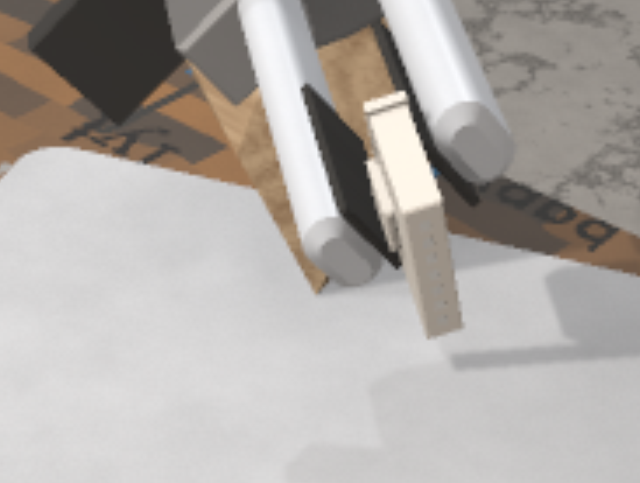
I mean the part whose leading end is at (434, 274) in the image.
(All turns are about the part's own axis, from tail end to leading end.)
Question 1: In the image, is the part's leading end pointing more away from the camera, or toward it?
toward
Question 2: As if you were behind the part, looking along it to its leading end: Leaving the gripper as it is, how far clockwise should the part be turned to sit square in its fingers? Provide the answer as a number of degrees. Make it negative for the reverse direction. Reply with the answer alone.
27
